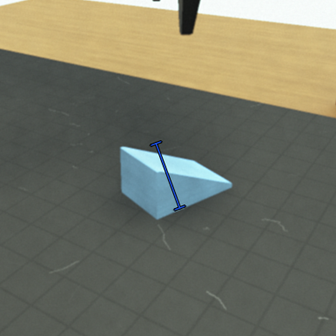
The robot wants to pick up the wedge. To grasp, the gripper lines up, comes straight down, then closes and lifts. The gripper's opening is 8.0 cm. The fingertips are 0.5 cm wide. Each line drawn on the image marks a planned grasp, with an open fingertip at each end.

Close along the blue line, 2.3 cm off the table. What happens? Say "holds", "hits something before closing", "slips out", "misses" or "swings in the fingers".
slips out
